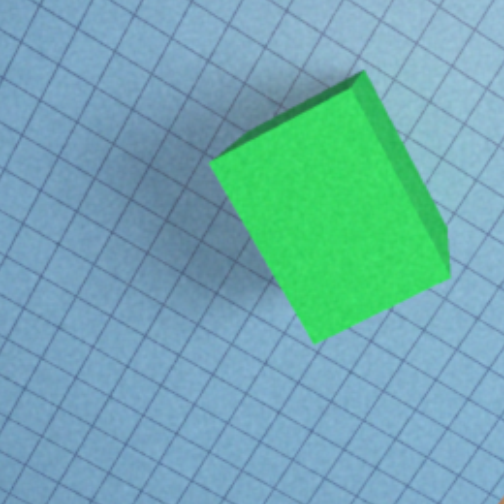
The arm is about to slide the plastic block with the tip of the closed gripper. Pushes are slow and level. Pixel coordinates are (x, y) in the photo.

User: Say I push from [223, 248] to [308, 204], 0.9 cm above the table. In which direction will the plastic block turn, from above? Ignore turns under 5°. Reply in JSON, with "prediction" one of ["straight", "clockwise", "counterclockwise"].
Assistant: {"prediction": "straight"}
